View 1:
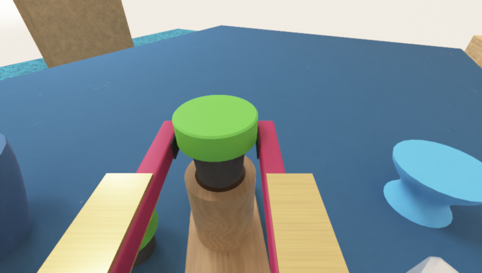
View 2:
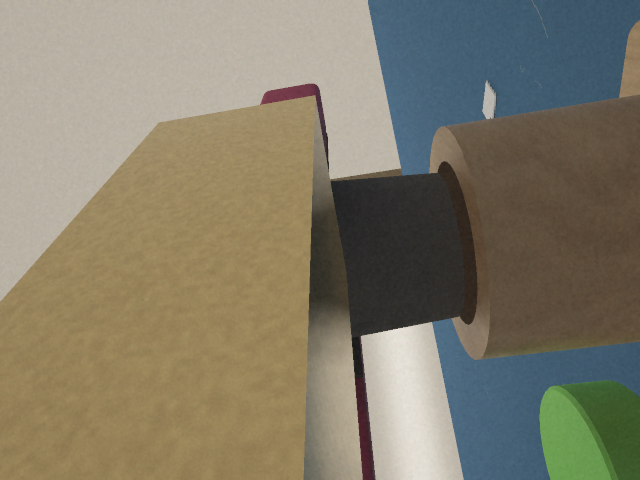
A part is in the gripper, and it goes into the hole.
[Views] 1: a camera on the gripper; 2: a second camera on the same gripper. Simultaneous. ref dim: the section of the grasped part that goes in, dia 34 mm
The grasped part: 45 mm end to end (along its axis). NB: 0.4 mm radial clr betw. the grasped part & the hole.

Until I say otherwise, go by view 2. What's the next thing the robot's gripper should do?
It's lined up and straight, so slide it straight in.
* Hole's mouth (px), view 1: (220, 172)
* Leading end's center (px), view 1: (220, 170)
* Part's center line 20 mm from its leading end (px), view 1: (218, 147)
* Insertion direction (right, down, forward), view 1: [0.00, 0.81, 0.59]
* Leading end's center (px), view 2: (445, 244)
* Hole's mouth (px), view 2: (453, 242)
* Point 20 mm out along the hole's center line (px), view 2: (360, 255)
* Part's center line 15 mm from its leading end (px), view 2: (375, 254)
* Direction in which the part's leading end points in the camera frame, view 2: [0.99, -0.14, -0.10]
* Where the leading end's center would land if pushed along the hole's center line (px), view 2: (453, 243)
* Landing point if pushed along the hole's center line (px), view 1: (220, 172)
